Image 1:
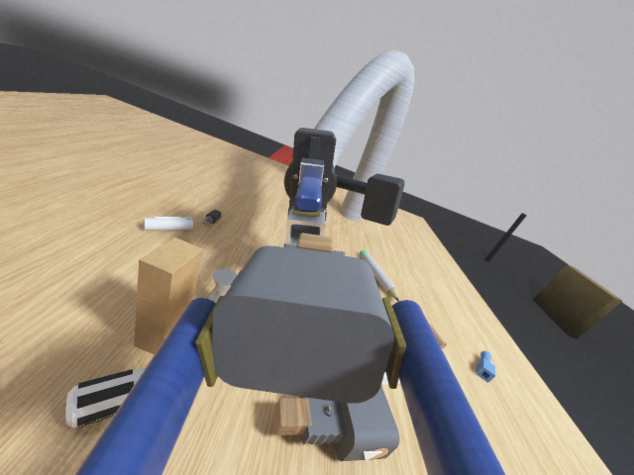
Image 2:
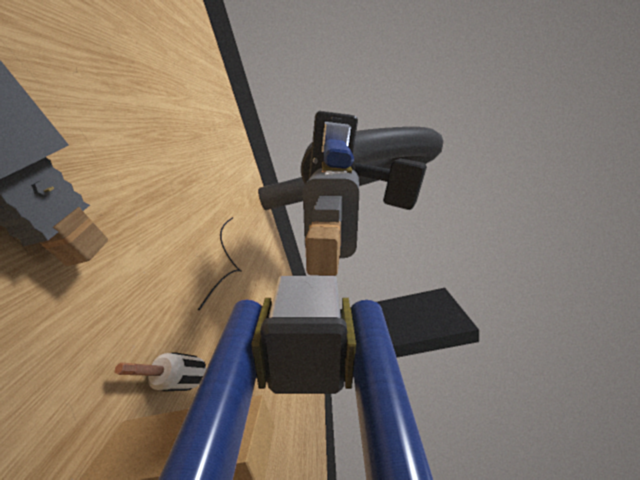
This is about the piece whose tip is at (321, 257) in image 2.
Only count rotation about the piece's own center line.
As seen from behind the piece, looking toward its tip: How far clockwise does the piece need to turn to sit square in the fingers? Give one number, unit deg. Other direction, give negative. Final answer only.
-7
